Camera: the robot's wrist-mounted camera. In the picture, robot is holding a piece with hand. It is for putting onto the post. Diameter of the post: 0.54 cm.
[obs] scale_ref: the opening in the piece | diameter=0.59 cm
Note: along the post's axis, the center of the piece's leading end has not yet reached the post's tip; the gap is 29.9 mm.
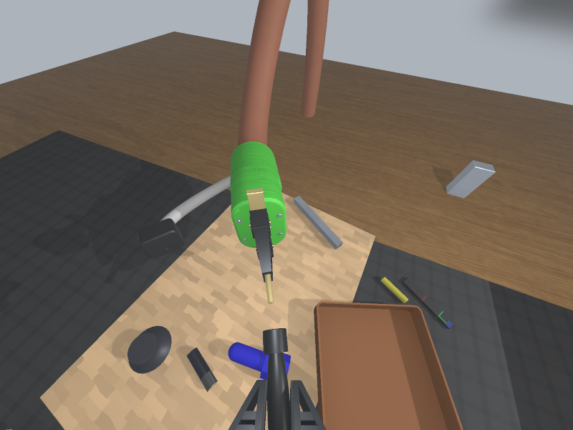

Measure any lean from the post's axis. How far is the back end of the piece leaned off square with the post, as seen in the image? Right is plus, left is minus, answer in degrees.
-5°
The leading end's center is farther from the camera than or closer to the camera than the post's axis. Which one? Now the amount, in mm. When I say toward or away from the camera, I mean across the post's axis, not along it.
Hard to tell from this view: probably between 73 mm closer and 59 mm closer. A closer look or another angle would help.
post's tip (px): [271, 303]
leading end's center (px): [274, 329]
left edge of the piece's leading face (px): [262, 331]
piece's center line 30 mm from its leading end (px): [279, 411]
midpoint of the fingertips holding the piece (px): [278, 386]
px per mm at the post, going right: 1.2
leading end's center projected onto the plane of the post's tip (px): [267, 273]
